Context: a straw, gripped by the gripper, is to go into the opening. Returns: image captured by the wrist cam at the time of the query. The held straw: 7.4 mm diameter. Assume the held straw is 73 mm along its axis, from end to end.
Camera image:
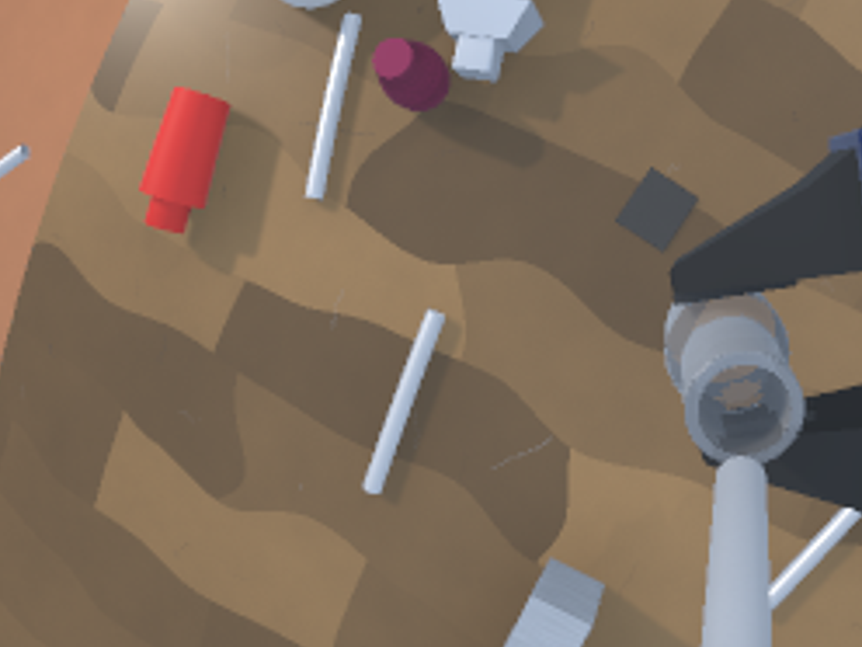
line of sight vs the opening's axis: 16°

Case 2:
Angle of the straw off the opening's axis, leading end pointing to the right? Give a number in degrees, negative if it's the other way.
6

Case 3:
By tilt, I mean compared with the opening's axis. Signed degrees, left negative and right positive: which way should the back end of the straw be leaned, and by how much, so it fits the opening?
+6°
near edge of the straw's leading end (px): [734, 456]
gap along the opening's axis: 4 mm
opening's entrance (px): [744, 410]
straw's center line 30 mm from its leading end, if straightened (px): [760, 570]

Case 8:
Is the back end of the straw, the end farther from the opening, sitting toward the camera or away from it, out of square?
Away from it

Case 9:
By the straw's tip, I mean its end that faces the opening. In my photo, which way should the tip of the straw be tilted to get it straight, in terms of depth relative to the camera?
Away from the camera
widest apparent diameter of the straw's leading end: 50 px
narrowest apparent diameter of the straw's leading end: 44 px
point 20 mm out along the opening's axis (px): [757, 453]

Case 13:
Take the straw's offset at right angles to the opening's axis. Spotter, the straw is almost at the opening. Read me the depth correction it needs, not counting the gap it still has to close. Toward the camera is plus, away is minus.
+9 mm

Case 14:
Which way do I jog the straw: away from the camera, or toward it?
toward
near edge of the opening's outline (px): [733, 366]
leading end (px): [740, 478]
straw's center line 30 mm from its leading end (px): [738, 593]

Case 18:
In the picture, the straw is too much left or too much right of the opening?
Too much left

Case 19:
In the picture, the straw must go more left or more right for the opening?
More right
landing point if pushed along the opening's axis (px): [738, 469]
